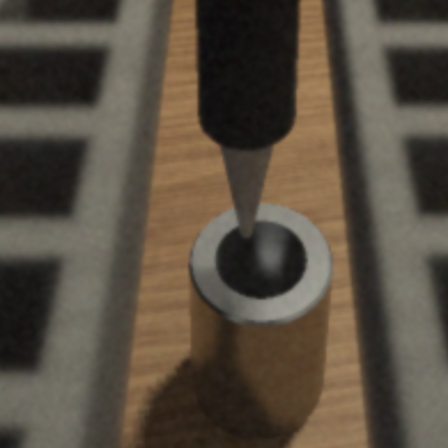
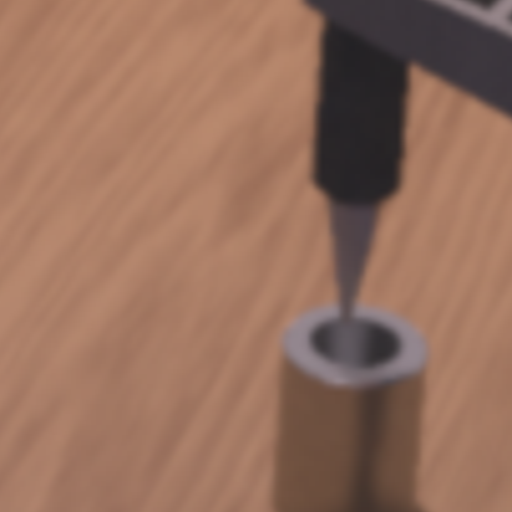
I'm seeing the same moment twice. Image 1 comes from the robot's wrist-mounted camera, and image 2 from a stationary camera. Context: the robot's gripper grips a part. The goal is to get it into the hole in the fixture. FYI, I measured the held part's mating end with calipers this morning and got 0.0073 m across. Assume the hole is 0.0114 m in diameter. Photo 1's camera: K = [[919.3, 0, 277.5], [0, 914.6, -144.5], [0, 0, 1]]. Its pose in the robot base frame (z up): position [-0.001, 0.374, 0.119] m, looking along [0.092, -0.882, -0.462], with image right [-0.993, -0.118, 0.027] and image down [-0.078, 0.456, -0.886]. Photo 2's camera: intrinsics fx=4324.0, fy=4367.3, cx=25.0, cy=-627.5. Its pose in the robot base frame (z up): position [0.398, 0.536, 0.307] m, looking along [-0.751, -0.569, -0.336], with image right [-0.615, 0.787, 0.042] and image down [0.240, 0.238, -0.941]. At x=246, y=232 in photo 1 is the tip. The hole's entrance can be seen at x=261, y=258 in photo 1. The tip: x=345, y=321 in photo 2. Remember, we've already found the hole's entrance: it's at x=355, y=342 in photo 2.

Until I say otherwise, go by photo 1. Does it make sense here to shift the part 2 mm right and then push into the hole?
Yes. It's already straight, so go ahead.
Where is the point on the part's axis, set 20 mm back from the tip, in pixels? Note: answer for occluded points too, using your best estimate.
x=247, y=109
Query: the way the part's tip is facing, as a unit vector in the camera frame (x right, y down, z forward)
[-0.02, 0.89, 0.46]
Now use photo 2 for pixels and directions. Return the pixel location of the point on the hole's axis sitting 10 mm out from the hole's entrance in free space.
x=361, y=269
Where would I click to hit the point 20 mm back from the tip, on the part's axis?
x=356, y=174
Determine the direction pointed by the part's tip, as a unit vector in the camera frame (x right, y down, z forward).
[-0.04, 0.94, 0.34]
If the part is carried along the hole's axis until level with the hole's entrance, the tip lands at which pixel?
x=343, y=347
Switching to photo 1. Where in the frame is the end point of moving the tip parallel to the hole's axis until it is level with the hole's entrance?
x=245, y=253
